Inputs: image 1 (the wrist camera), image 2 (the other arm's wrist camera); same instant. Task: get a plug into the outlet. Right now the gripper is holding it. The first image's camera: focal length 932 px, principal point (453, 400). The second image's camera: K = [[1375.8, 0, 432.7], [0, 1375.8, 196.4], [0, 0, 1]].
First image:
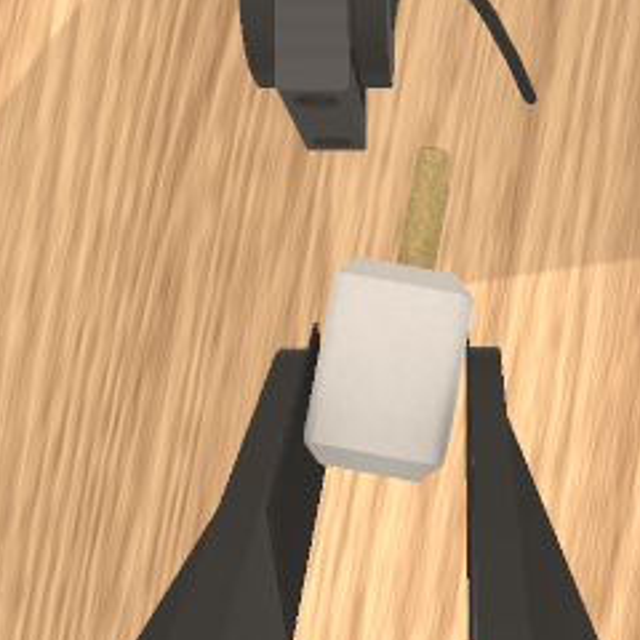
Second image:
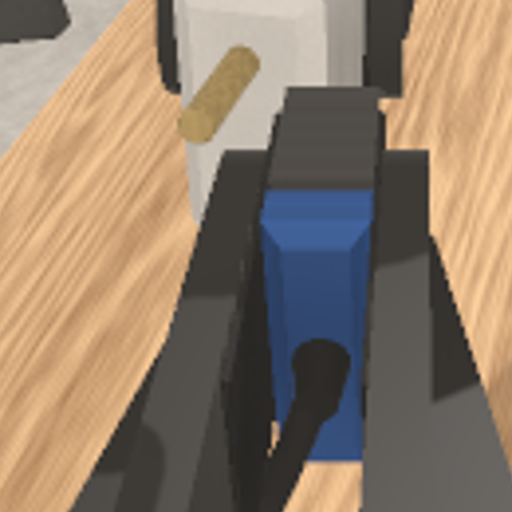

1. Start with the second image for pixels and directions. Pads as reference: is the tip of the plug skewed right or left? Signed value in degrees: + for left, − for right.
+11
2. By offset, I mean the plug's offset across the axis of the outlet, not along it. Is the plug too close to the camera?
No.
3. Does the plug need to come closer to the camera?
Yes.
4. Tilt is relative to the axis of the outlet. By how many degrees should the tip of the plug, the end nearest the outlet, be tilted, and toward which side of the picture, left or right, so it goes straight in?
11° to the right
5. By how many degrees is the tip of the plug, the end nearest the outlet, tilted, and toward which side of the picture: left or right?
11° to the left
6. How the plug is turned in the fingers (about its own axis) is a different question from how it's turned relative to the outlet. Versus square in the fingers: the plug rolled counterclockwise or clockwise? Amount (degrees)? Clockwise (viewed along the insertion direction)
0 degrees
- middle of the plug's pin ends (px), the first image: (435, 167)
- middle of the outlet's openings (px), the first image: (325, 123)
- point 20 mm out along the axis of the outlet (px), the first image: (326, 258)
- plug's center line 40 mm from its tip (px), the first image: (386, 427)
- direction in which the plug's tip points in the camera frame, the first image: [0.19, -0.98, 0.01]
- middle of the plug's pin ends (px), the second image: (200, 202)
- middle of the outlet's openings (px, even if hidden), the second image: (338, 202)
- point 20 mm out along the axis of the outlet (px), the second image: (348, 113)
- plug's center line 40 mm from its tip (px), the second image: (297, 51)
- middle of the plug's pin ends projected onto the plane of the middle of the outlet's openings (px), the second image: (193, 229)
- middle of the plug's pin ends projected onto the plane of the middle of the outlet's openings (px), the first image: (435, 130)
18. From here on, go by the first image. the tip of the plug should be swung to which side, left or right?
left
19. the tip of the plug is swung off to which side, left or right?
right
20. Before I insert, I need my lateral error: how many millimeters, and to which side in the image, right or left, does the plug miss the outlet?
16.4 mm, right
